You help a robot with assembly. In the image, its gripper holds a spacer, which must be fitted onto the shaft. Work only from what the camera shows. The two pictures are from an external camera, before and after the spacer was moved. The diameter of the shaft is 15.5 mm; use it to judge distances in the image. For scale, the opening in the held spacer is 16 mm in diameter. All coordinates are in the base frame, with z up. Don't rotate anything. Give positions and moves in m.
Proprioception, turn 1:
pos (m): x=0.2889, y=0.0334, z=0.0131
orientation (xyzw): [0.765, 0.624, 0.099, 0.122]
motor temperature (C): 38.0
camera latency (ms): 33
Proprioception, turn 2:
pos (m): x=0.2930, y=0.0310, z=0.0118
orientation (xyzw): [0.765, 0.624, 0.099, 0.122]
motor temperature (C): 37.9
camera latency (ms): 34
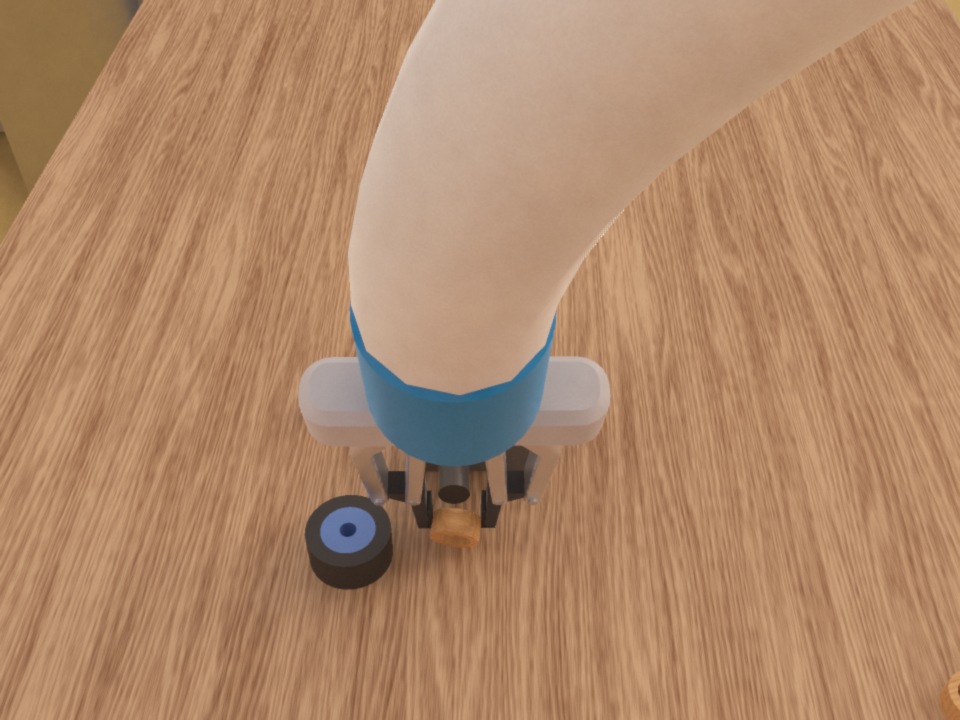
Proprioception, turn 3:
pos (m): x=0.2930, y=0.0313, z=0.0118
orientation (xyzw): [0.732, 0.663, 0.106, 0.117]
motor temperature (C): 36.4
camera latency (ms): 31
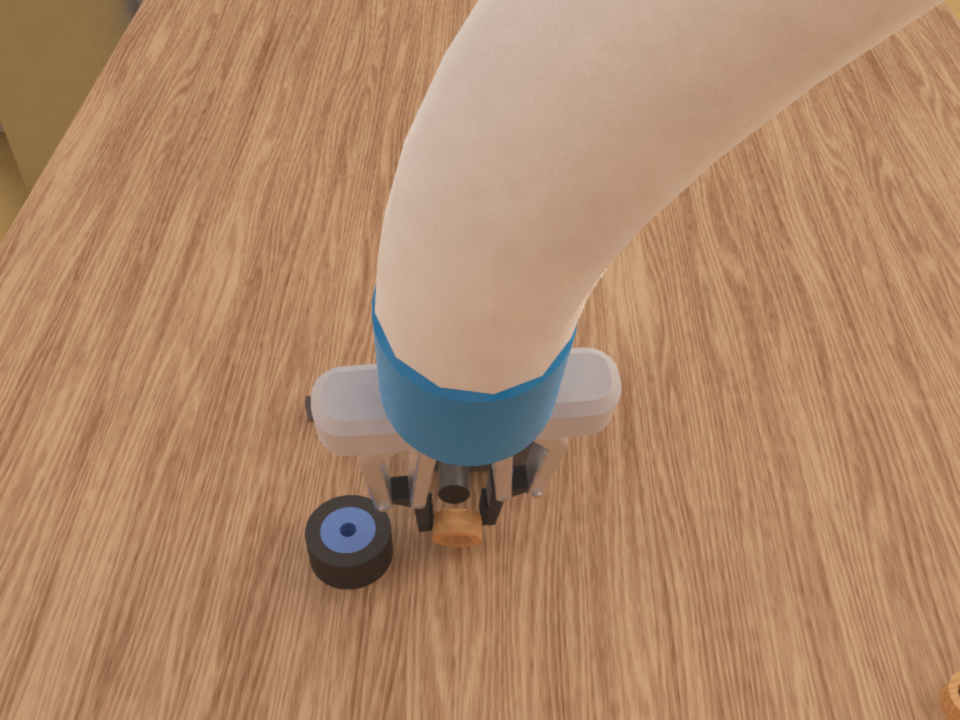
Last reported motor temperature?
36.4 C
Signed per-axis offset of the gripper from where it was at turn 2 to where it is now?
x=0.0000, y=0.0003, z=0.0000
